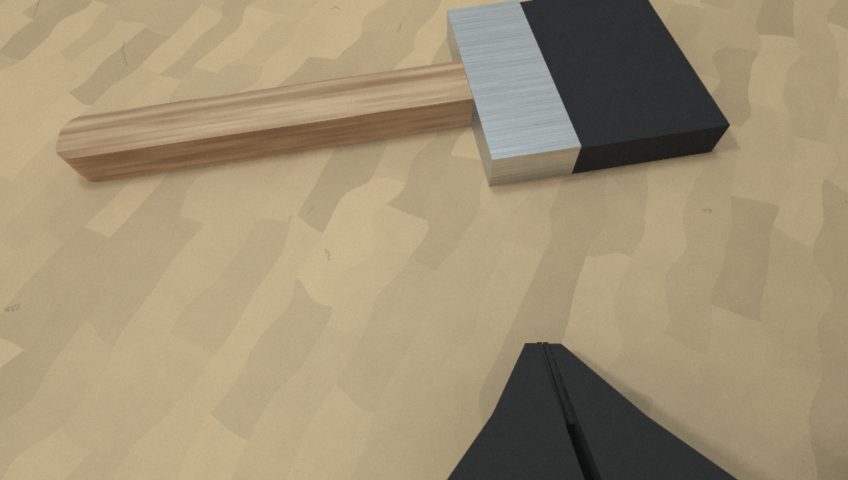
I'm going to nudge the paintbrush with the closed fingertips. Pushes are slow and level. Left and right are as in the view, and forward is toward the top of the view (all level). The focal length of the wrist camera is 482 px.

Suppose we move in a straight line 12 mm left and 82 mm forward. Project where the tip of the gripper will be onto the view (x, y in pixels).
[474, 108]

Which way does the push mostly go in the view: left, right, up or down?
up

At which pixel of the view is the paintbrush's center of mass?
[468, 92]

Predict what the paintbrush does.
It slides along with almost no turn.

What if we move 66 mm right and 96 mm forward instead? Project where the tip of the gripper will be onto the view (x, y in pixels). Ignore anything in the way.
[703, 70]

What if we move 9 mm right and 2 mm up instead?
[582, 350]

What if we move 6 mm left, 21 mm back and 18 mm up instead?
[541, 434]

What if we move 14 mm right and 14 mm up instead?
[619, 331]

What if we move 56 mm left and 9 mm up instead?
[305, 343]
